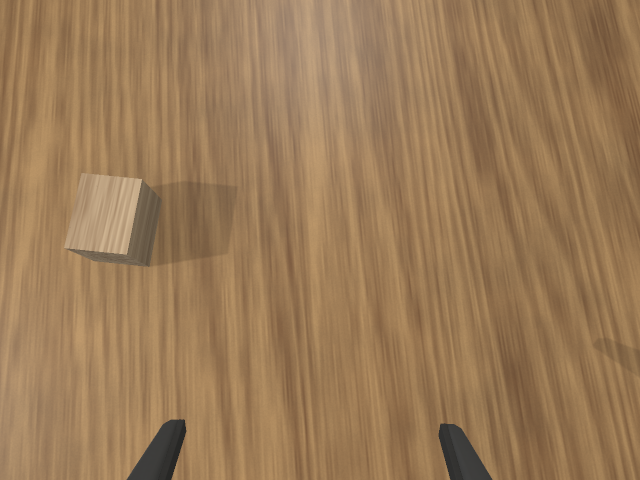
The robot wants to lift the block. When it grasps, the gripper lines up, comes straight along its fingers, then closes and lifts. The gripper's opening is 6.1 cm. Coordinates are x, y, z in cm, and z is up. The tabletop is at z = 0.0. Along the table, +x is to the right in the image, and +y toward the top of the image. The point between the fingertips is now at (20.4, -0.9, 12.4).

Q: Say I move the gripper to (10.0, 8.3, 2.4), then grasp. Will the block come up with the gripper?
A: Yes.

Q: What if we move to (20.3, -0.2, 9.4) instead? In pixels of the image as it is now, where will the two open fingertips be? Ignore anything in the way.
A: (208, 386) and (408, 389)

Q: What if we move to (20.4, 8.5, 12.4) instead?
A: (207, 73) and (420, 78)
